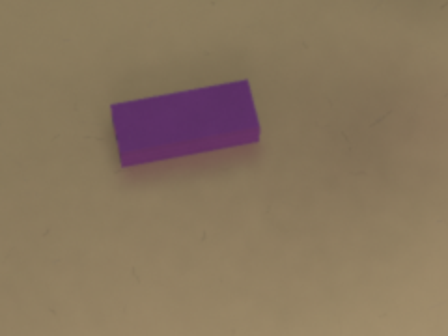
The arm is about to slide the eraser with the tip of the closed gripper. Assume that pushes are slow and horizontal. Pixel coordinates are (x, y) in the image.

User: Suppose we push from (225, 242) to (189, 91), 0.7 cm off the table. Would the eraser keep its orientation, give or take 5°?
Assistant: No.
